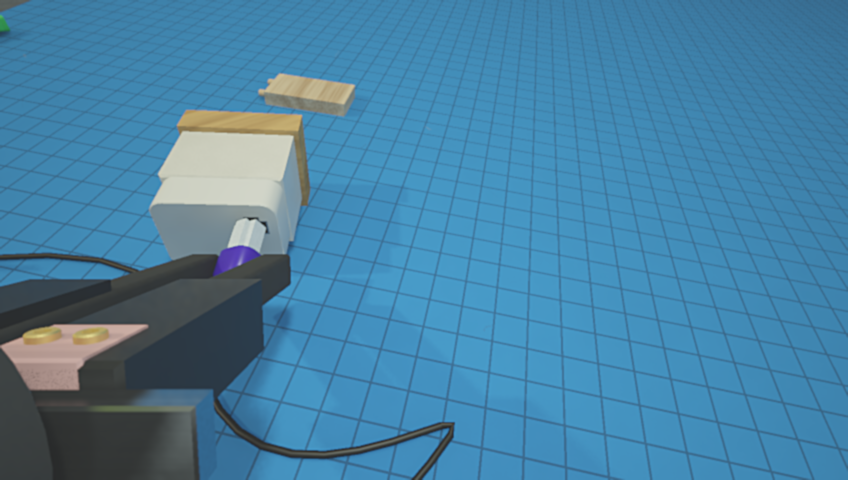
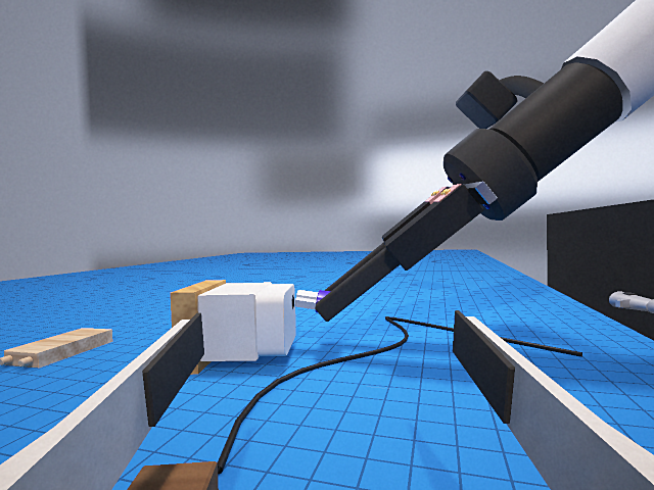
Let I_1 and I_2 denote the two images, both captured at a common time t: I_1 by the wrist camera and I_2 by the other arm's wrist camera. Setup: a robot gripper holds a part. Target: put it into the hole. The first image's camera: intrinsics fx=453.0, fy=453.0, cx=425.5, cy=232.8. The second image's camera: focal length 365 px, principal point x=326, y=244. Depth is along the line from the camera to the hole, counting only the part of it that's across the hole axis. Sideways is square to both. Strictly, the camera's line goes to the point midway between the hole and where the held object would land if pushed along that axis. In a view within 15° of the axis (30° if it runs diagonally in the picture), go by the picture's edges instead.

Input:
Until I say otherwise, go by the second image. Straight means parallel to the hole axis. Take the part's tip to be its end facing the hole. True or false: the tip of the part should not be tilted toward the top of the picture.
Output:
True
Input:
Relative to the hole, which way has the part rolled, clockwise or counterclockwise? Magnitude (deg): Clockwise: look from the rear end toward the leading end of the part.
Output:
Counterclockwise, 29°
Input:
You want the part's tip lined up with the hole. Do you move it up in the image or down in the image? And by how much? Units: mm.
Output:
Down, 3 mm
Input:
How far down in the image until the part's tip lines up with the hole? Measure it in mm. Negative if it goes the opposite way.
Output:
3
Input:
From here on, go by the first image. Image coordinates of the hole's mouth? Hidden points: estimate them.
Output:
x=253, y=227
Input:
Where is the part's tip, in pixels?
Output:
x=250, y=226
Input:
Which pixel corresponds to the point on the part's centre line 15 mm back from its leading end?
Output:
x=241, y=254
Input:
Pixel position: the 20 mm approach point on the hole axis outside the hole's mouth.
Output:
x=243, y=260
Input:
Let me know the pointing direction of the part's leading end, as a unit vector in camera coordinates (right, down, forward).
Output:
[0.01, -0.80, 0.59]
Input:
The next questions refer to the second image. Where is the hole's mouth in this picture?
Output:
x=293, y=302
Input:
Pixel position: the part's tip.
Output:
x=297, y=298
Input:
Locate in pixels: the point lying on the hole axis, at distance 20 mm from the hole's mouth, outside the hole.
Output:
x=320, y=302
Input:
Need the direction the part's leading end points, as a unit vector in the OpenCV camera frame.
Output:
[-0.99, -0.13, 0.10]
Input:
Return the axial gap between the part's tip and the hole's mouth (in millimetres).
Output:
3 mm
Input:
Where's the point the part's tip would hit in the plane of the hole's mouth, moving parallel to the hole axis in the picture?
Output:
x=293, y=298
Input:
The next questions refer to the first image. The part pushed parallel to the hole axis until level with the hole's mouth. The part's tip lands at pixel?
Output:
x=251, y=221
